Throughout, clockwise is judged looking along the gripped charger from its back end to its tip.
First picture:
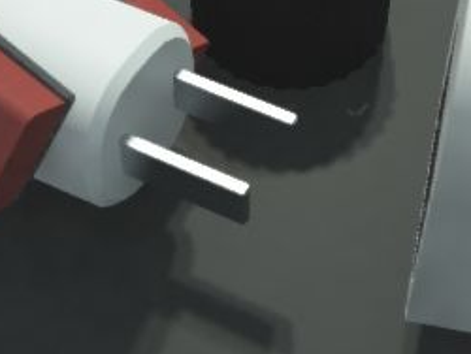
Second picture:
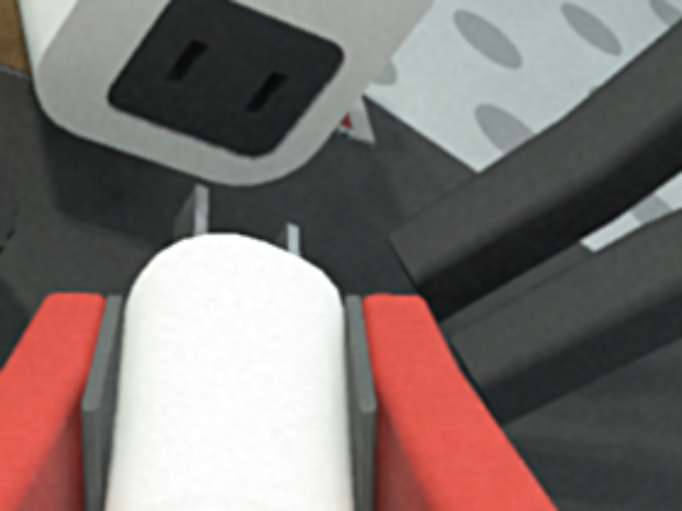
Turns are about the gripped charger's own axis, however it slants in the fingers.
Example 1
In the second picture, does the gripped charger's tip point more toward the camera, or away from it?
away
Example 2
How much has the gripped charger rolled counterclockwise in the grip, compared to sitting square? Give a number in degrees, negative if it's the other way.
-28
